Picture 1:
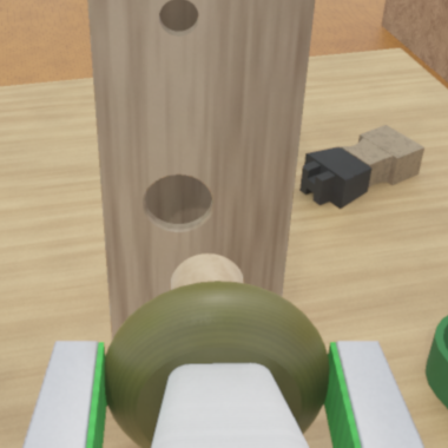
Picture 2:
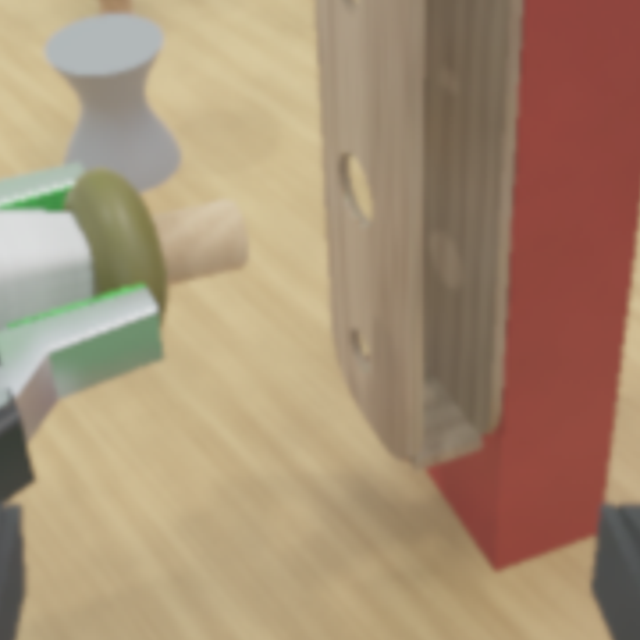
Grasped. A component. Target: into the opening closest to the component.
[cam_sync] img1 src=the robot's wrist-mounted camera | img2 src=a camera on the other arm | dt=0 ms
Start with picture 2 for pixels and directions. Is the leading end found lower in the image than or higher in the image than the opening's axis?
Lower
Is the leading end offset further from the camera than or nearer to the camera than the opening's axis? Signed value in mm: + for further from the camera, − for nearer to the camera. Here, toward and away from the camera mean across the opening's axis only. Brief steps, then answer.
Picture 2: leading end at (236, 233), opening at (354, 190)
Picture 1: leading end at (206, 282), opening at (178, 203)
Let g be the gap along the axis, d the offset away from picture 2's camera, and s the offset downward in picture 2
s ≈ 1.7 mm
In picture 2 it looks 24.1 mm out along the axis: 0.95 g + 0.32 d = 24.1
In picture 1 it looks 5.2 mm across the axis (right is positive): -0.79 d + 0.62 s = 5.2
Solving: g = 27.1 mm, d = -5.2 mm
So: -5.2
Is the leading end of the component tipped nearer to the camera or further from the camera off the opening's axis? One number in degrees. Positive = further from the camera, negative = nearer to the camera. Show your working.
If it were straight, the component would be seen about 76° from end-on
It's seen about 72° from end-on
Its tail end leans 76 - 72 = 4° nearer to the camera, so its leading end points further from the camera
So: +4
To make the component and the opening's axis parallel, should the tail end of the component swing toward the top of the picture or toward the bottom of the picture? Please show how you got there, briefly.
Leading end at (236, 233)
30 mm back along its center line: (86, 267)
If it were straight, that would be at (87, 277)
The difference has a component of 10.1 px toward the top of the picture
At about 5.35 px/mm, that's 10.1 / 5.35 = 1.9 mm
Its tail end leans asin(1.9 / 30) = 4° that way, so its leading end points toward the bottom of the picture
So: Down
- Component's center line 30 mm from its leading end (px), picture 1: (218, 404)
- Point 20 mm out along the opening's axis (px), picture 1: (178, 264)
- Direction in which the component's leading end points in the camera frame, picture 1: [-0.02, -0.47, 0.88]
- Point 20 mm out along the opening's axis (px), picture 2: (262, 217)
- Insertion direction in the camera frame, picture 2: [0.94, -0.28, 0.22]
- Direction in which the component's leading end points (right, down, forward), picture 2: [0.93, -0.21, 0.29]
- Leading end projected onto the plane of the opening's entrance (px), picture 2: (365, 195)
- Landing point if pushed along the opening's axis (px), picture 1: (202, 196)
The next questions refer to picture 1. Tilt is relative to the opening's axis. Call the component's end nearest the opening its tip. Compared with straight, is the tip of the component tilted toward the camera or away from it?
The tip is tilted 6° away from the camera.
